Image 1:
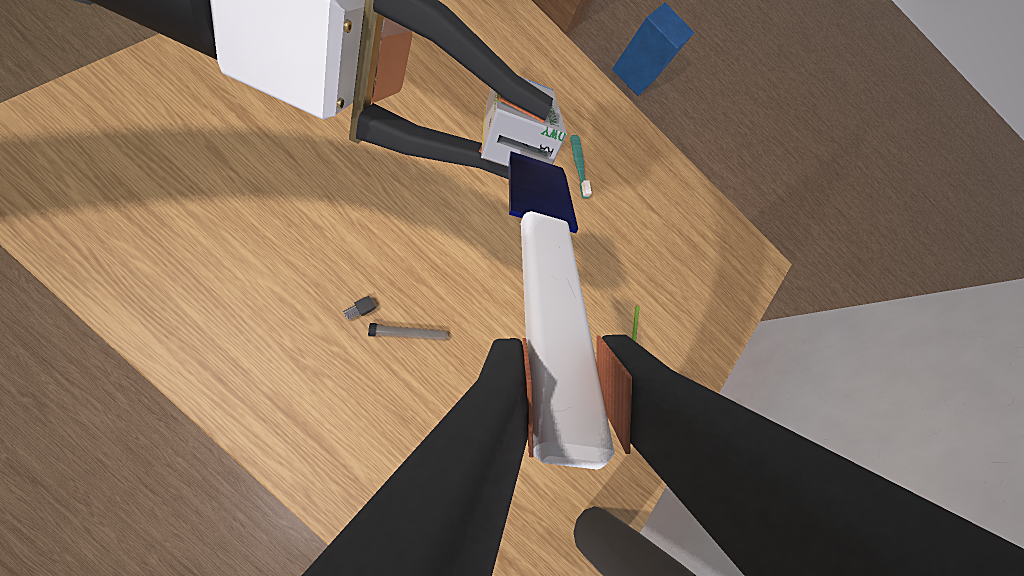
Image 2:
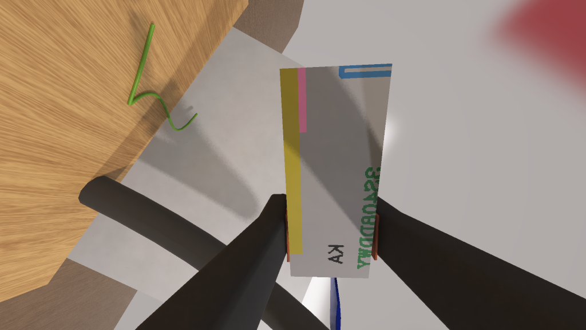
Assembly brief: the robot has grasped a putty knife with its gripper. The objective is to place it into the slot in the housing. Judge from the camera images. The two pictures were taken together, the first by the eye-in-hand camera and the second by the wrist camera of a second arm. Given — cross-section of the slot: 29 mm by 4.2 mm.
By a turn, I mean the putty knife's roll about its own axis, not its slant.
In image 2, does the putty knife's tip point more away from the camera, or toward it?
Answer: Toward
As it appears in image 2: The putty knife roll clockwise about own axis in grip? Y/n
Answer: No
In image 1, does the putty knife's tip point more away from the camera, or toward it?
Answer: Away
